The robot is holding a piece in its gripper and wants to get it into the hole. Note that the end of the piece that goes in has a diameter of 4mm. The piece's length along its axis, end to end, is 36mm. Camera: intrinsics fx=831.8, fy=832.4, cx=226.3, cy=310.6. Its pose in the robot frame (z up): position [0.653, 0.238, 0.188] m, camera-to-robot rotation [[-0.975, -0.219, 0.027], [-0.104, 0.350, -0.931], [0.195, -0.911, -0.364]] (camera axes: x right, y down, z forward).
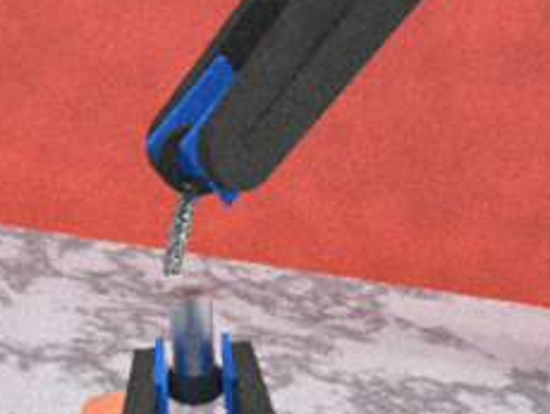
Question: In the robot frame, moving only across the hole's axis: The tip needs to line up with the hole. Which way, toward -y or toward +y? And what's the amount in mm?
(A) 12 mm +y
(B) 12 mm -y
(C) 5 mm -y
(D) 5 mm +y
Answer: D
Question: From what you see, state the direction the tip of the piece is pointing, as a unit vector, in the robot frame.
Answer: [0.07, -0.30, -0.95]
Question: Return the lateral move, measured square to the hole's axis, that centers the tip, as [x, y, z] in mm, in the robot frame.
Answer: [-4.7, 5.5, 1.2]
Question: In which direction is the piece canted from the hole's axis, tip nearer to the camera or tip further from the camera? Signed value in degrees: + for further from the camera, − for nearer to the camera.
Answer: +20.9
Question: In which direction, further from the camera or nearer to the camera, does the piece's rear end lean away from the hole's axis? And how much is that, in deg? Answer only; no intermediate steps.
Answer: Nearer, 20.9°
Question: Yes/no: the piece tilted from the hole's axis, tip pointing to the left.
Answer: Yes
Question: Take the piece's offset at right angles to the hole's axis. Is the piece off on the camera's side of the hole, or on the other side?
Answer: the other side
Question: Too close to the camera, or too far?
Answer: Too far.
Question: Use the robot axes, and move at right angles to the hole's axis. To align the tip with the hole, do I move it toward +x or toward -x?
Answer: -x
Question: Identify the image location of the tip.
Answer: (170, 272)
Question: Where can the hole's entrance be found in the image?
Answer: (189, 292)
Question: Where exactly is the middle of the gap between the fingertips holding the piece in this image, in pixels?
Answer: (187, 175)
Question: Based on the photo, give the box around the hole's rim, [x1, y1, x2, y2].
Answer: [177, 288, 201, 296]
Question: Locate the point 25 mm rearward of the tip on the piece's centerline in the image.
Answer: (193, 172)
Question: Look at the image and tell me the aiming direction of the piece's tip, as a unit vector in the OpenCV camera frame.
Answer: [-0.23, 0.75, 0.63]
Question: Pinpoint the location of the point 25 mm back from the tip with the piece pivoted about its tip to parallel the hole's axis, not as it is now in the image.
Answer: (161, 155)
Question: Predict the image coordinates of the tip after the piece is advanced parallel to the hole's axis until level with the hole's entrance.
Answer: (171, 283)
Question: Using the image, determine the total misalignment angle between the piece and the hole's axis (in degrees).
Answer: 25.0°
